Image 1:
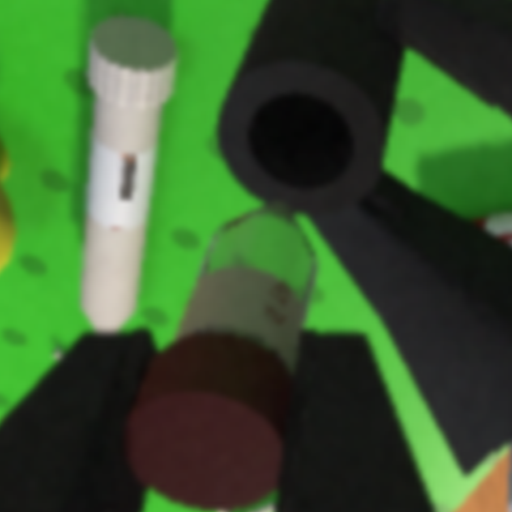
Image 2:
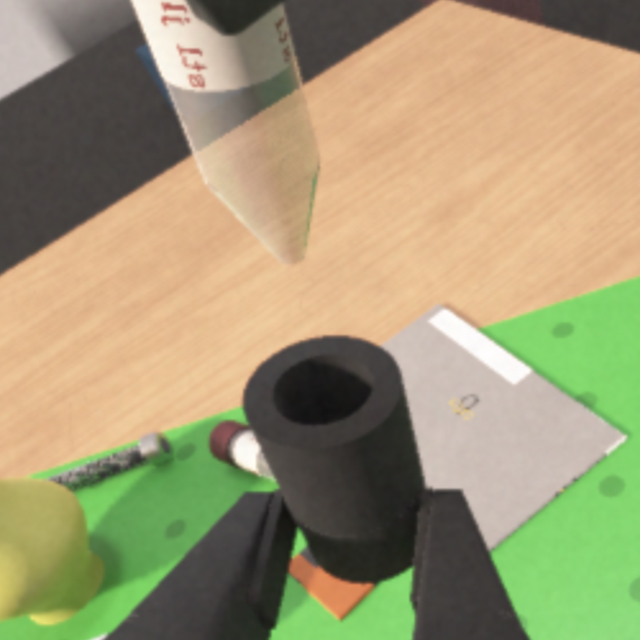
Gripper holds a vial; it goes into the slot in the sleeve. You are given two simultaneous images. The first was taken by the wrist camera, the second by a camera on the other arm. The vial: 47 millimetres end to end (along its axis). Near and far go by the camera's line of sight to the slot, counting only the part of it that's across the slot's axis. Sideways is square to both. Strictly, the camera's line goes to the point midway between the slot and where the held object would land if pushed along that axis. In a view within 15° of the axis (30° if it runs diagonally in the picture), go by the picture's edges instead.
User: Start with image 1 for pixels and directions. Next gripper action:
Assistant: Shift the vial 0.0017 m to the far side. Then guide it straight in.
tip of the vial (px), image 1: (278,212)
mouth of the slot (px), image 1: (301,142)
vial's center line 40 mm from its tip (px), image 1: (218,410)
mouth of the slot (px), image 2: (322,388)
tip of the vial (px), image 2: (291,256)
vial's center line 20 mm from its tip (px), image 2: (237,89)
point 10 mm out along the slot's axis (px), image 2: (304,336)
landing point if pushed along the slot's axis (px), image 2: (334,385)
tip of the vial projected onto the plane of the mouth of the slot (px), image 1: (303,131)
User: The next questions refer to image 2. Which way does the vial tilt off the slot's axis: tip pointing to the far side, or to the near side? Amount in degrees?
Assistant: far side, 0.4°
